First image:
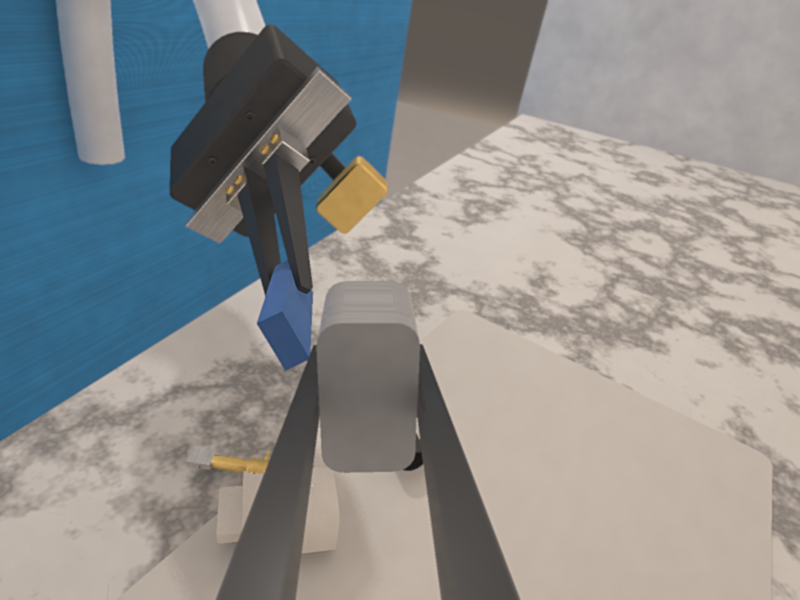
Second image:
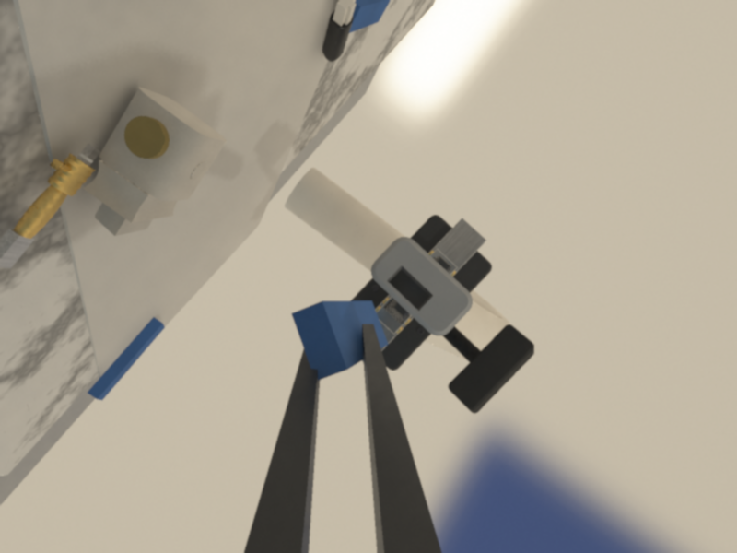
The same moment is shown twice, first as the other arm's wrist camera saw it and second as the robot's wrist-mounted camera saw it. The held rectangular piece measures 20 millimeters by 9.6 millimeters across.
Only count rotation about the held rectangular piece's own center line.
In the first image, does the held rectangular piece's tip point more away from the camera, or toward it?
toward
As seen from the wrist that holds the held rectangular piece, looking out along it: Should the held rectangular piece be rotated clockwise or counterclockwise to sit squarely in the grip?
clockwise
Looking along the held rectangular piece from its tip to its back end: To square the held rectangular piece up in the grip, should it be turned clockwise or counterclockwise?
counterclockwise
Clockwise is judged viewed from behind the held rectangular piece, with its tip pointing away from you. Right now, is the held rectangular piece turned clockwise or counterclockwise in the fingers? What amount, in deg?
counterclockwise, 21°
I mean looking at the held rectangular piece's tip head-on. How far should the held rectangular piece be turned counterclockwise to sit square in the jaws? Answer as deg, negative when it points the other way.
21
